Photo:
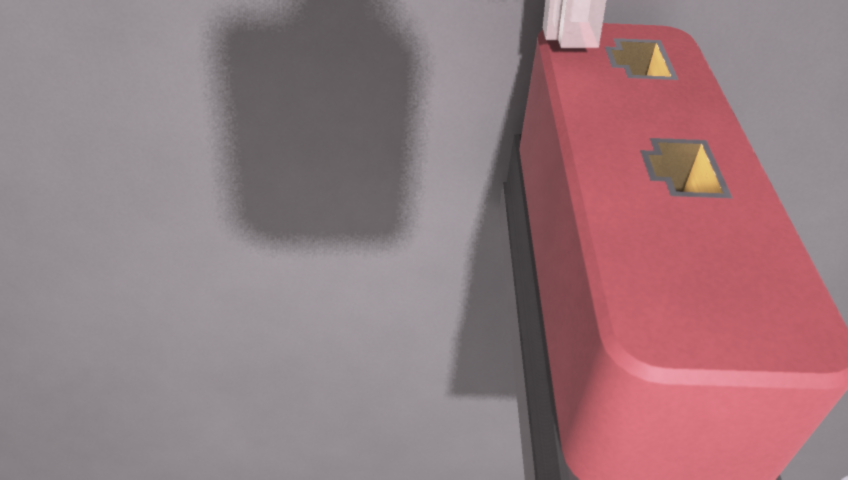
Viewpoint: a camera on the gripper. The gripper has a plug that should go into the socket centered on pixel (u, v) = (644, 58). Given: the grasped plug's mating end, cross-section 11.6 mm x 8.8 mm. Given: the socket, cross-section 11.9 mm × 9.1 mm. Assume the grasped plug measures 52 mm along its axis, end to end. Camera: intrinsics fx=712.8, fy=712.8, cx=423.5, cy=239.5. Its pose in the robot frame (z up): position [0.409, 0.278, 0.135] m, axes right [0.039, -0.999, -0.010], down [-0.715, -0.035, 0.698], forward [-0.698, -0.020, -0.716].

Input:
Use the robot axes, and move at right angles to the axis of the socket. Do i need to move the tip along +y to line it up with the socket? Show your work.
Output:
Move right ≈ 13.1 mm, along [0.00, -0.96, 0.29]
Move farther from the camera ≈ 2.2 mm, along [0.00, -0.29, -0.96]
y: 13.1 × -0.96 + 2.2 × -0.29 = -13.2 mm
Final answer: no
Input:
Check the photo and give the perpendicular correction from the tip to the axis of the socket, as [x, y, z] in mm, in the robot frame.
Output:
[0.0, -13.2, 1.6]
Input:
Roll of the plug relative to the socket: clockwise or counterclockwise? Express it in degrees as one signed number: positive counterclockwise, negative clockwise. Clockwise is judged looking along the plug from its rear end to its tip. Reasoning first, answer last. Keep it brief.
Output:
Across its tip, its midline runs from [550, 34] to [599, 34]
Matched to the socket, that would run from [550, 34] to [599, 34]
So it's rolled about 0°
Final answer: 0
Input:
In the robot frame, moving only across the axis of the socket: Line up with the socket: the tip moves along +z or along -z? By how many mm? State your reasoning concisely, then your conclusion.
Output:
Move right ≈ 13.1 mm, along [0.00, -0.96, 0.29]
Move farther from the camera ≈ 2.2 mm, along [0.00, -0.29, -0.96]
z: 13.1 × 0.29 + 2.2 × -0.96 = 1.7 mm
Final answer: 1.7 mm +z
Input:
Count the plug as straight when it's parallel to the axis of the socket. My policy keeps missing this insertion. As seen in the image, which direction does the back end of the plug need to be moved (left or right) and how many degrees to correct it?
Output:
Right, 4 degrees
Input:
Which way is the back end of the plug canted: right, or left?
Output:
It's canted left.
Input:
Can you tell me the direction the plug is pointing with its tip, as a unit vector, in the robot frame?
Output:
[-1.00, -0.05, 0.07]
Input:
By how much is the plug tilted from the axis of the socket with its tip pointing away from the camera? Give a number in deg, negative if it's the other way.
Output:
-3
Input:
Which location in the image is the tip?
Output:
[574, 34]
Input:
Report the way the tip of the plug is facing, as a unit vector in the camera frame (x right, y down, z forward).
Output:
[0.01, 0.77, 0.64]
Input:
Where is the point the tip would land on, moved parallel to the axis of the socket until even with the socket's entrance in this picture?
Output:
[571, 51]
